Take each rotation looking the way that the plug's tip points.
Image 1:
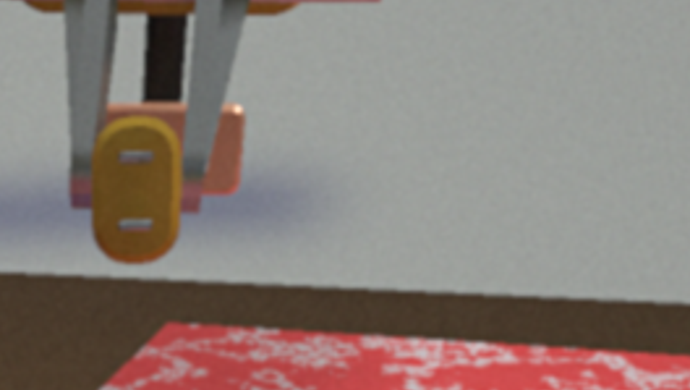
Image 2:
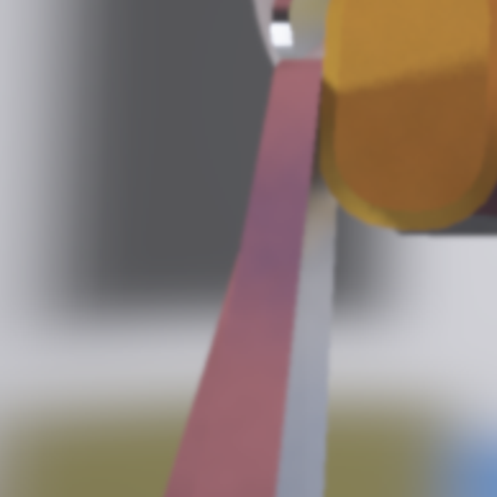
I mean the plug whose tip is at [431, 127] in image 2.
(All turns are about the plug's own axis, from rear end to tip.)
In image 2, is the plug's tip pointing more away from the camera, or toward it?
Away
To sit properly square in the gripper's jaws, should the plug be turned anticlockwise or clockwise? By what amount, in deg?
Anticlockwise, 4°
